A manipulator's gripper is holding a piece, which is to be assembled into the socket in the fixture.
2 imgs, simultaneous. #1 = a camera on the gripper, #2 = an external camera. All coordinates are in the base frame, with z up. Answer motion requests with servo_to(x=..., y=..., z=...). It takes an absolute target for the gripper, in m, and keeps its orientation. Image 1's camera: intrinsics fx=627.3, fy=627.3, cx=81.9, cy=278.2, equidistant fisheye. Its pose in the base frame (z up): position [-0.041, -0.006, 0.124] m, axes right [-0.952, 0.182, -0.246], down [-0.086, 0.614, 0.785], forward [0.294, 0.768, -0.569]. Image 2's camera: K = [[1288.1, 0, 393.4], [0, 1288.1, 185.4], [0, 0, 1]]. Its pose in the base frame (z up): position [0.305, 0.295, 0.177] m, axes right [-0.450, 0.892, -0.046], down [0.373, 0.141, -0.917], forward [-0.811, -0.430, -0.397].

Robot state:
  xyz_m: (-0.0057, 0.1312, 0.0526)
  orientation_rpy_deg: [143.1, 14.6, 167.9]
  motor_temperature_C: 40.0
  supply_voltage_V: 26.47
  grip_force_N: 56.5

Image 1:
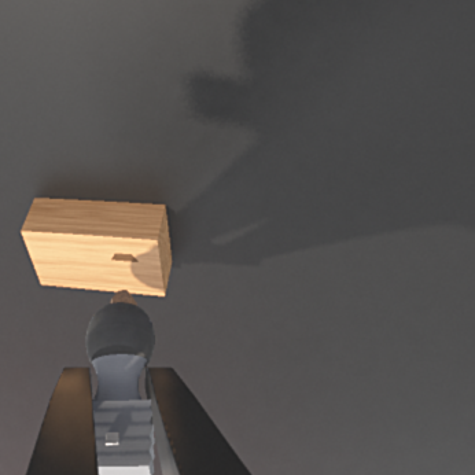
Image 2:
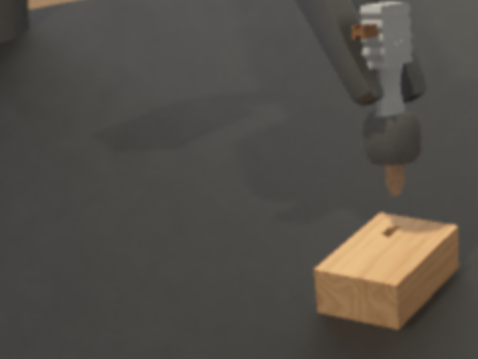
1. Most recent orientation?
[143.1, 14.6, 167.9]
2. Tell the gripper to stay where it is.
servo_to(x=-0.0057, y=0.1312, z=0.0526)
